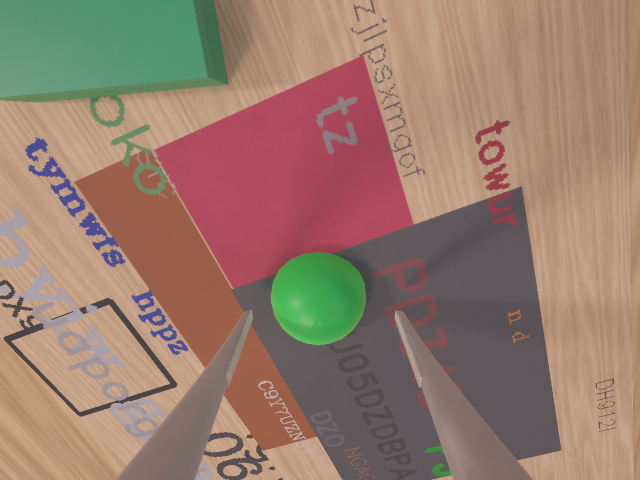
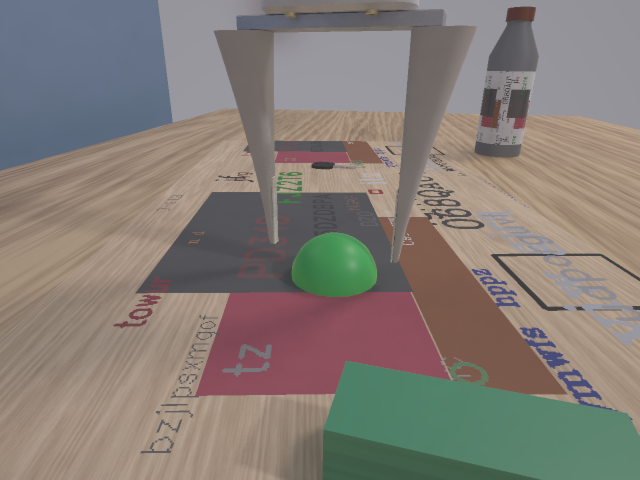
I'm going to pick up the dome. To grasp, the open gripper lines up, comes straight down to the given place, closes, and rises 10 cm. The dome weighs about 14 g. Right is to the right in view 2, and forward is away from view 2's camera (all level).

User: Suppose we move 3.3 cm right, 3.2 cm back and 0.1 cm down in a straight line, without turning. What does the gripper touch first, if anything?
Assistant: The dome
